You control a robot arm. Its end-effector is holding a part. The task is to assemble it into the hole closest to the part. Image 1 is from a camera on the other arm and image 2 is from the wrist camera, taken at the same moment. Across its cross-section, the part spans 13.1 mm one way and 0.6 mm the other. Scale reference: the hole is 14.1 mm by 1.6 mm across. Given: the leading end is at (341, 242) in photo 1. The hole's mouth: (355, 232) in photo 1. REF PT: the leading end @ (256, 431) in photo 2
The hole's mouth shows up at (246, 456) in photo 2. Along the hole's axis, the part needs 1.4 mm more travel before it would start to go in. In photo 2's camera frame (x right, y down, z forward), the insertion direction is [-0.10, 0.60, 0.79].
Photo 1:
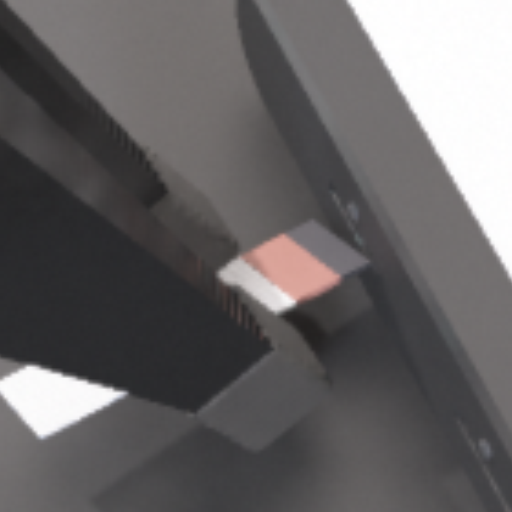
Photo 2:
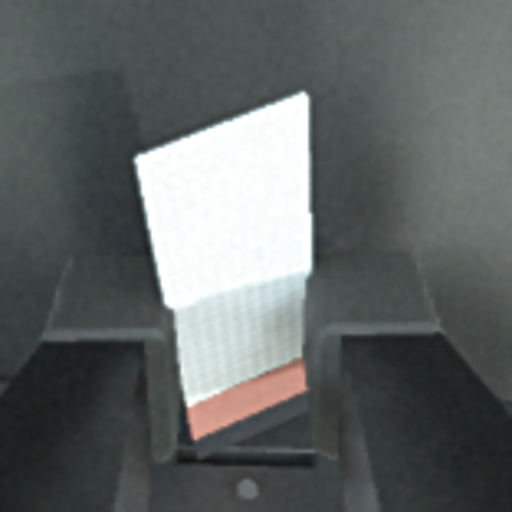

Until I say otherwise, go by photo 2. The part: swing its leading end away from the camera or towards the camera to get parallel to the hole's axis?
towards
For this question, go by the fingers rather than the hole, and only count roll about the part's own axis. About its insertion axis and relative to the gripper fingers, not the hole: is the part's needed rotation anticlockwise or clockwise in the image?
clockwise
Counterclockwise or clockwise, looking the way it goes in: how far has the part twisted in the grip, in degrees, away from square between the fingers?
counterclockwise, 24.5 degrees
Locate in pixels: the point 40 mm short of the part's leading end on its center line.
(224, 149)
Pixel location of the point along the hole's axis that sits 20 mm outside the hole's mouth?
(267, 334)
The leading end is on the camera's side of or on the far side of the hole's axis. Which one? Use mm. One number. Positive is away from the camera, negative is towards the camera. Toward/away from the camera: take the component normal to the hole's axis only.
2.3
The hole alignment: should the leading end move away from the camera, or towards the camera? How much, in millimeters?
towards, 2.3 mm
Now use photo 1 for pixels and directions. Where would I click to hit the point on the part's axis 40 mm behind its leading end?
(35, 401)
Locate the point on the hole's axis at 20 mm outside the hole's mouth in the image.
(192, 295)
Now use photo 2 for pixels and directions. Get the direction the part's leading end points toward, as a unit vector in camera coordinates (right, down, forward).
[0.06, 0.56, 0.83]
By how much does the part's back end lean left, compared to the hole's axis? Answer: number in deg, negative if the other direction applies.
8.3
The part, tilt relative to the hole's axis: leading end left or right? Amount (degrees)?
right, 8.3 deg
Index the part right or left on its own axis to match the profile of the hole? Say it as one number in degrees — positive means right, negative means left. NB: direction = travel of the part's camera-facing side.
-24.5
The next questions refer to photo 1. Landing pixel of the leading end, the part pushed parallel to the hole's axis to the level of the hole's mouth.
(352, 237)
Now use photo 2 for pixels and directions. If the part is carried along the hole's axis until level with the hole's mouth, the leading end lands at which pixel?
(254, 438)
